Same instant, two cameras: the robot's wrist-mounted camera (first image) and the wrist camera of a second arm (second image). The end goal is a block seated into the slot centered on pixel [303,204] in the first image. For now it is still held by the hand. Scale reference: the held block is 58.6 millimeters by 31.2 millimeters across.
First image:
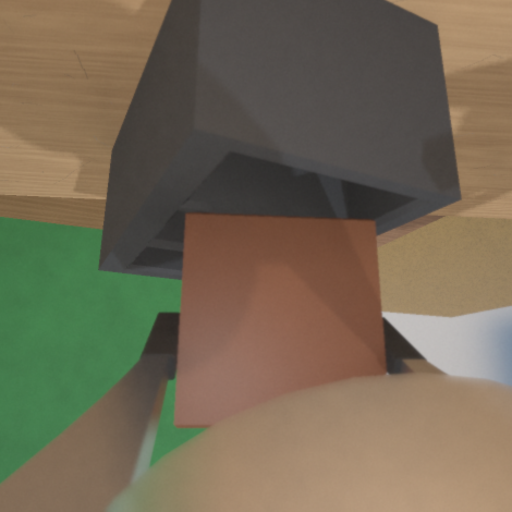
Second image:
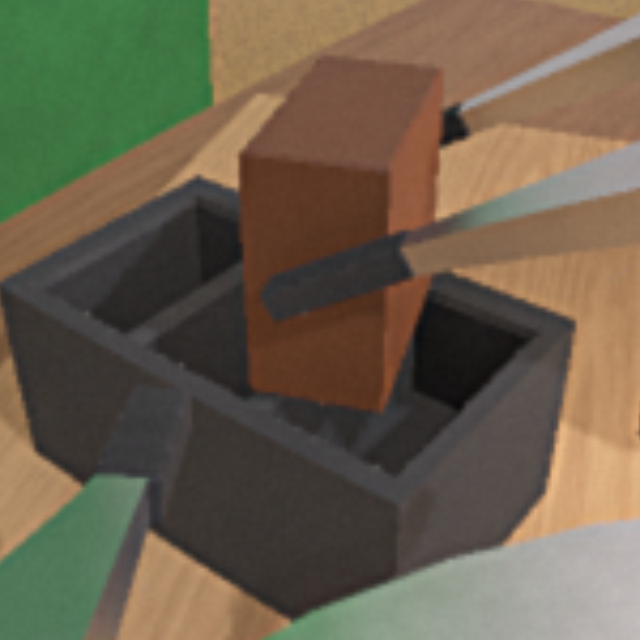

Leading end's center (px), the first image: (275, 231)
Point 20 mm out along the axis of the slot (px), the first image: (305, 267)
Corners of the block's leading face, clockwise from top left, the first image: (189, 212), (371, 219), (345, 247), (193, 242)
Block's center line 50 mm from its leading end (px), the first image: (276, 385)
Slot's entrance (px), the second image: (406, 368)
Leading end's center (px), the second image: (348, 331)
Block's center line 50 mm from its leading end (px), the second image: (350, 150)
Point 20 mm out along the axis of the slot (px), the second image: (410, 300)
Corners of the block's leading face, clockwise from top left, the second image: (324, 265), (428, 280), (379, 412), (255, 390)
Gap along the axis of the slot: 3 mm
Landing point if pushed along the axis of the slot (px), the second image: (348, 342)
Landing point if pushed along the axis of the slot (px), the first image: (275, 222)
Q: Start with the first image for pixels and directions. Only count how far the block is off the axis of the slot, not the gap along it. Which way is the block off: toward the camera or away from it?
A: Away from the camera, 15 mm.
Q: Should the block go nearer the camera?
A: Yes
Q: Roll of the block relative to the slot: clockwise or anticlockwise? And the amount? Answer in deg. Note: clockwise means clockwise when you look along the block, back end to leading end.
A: Anticlockwise, 22°
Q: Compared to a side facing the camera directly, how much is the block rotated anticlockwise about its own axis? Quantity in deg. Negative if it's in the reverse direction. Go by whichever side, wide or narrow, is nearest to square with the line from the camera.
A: -7
